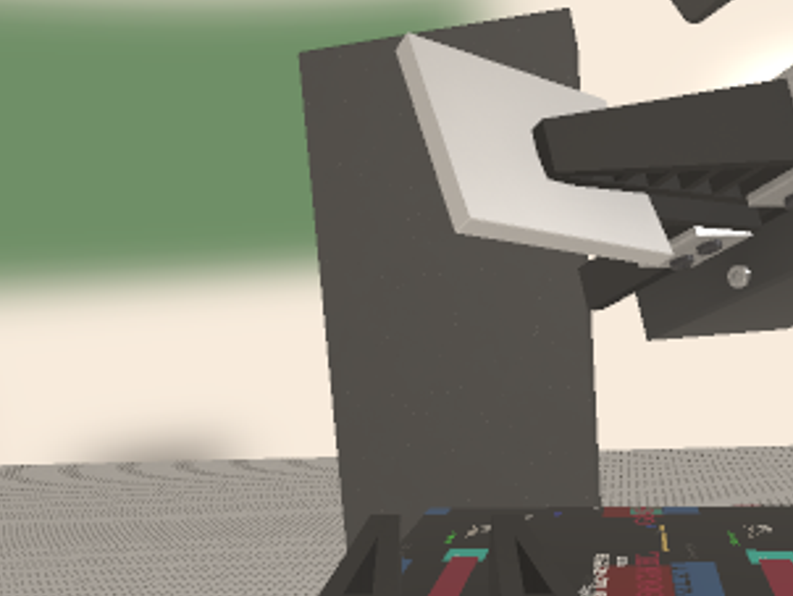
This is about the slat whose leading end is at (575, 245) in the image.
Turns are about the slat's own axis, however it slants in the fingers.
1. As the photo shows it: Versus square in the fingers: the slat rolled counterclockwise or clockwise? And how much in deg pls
Clockwise, 9°
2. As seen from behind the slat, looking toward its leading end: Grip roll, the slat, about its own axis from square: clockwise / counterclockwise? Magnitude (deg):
Counterclockwise, 9°
